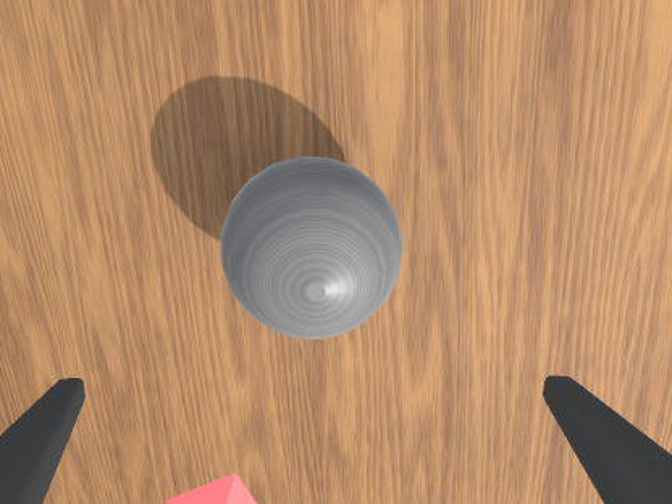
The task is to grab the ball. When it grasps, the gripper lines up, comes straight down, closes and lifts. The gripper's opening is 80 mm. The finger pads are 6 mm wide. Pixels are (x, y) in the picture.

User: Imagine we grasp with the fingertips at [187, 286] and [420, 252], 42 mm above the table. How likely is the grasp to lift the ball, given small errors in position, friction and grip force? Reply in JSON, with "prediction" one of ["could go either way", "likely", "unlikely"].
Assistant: {"prediction": "could go either way"}
